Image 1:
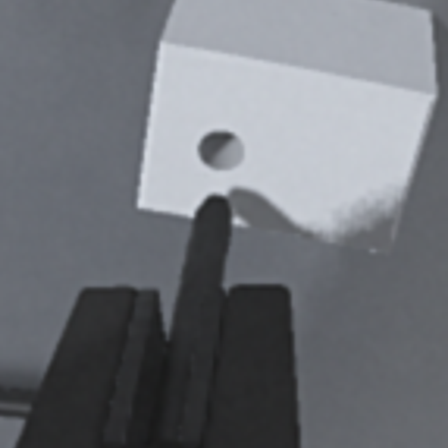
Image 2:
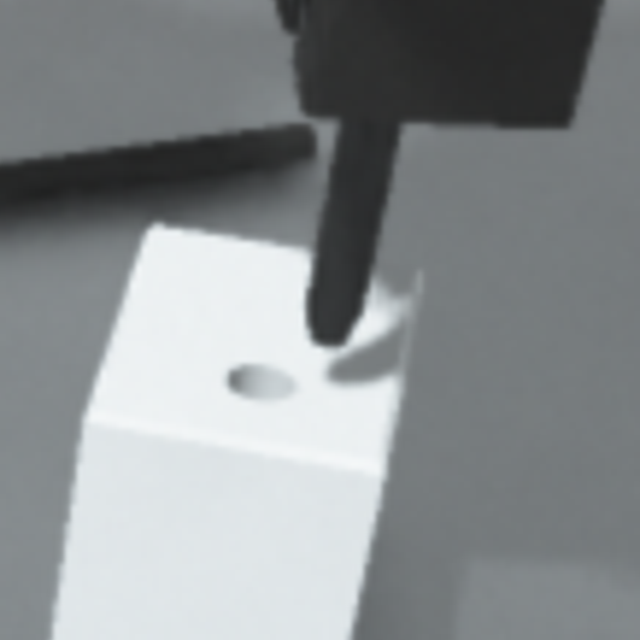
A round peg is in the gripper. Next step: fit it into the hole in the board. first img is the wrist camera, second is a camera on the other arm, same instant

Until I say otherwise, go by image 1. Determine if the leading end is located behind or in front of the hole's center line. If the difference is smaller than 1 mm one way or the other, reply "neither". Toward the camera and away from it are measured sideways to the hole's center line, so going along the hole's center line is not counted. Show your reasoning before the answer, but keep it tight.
Image 1: leading end at (216, 204), hole at (221, 150)
Image 2: leading end at (327, 338), hole at (260, 382)
Let g be the gap along the axis, d the offset away from image 1's camera, and s the offset to the right in image 1
s ≈ 0.6 mm
In image 1 it looks 5.4 mm out along the axis: 0.53 g + 0.85 d = 5.4
In image 2 it looks 3.7 mm out along the axis: 0.86 g - 0.03 d + 0.52 s = 3.7
Solving: g = 4.1 mm, d = 3.8 mm
Final answer: Behind
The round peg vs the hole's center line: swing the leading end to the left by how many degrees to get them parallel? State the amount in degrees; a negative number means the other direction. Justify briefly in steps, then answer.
Leading end at (216, 204)
30 mm back along its center line: (177, 408)
If it were straight, that would be at (177, 408)
The difference has a component of 0.0 px to the left
At about 11.91 px/mm, that's 0.0 / 11.91 = 0.0 mm
Its tail end leans asin(0.0 / 30) = 0° that way
Final answer: 0
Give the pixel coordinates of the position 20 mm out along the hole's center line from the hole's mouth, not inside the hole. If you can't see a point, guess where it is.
(197, 267)
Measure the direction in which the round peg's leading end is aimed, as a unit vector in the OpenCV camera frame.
[0.00, -0.70, 0.72]
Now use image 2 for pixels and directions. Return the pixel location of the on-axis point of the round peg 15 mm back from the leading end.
(366, 144)
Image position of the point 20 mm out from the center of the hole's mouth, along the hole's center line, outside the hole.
(308, 126)
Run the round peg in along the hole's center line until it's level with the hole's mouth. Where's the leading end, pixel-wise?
(318, 388)
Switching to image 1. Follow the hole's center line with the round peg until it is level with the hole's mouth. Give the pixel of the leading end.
(220, 182)
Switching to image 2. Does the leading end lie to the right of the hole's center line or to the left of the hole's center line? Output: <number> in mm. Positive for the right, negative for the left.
3.9
